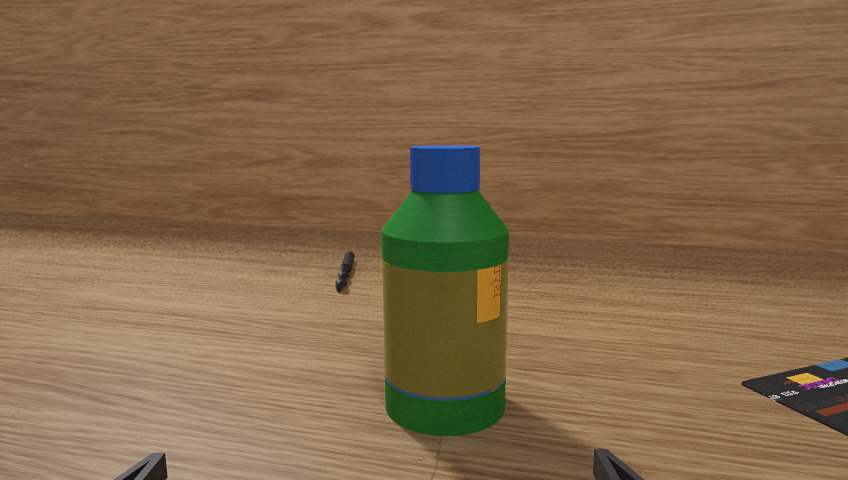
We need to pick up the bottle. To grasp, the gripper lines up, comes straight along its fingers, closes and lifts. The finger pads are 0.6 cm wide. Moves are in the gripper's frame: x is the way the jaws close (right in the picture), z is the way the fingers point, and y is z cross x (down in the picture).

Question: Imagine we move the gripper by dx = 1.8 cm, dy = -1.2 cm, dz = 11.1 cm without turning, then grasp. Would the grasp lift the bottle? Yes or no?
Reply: Yes
